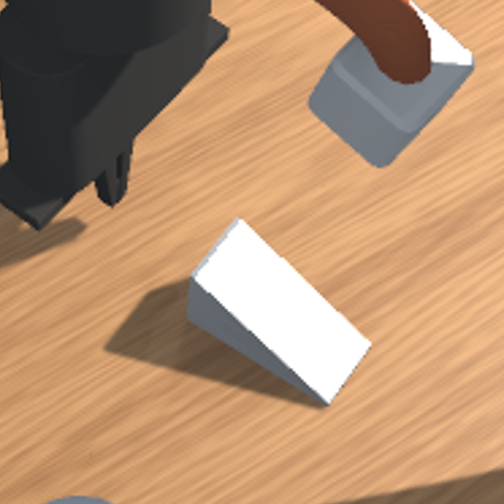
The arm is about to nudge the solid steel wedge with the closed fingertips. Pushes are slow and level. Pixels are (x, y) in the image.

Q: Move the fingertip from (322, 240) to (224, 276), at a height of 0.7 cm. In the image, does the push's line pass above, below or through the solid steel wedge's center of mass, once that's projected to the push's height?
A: Above it

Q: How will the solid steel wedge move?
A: It slides, and turns counterclockwise by about 30° (seen from above).
